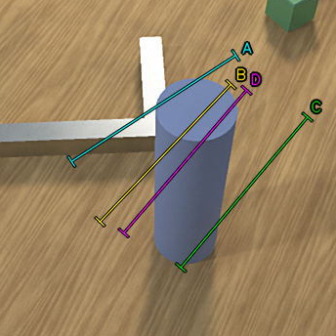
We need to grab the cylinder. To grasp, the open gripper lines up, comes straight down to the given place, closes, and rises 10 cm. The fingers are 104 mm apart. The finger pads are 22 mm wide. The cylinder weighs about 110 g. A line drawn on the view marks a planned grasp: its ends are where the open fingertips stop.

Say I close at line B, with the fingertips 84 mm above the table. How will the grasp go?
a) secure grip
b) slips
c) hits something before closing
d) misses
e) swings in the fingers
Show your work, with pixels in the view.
Open fingertips: [100, 221] and [230, 84]
Way in: clear.
The fingers overlap it by 30 mm from their tips.
Width at the pads: 37 mm
Once gripped, the pads press on it head-on.
Weight: about 110 g
Center of mass: [189, 181], 10 mm horizontally from the middle of where it's gripped
The pads can hold that.
Answer: a
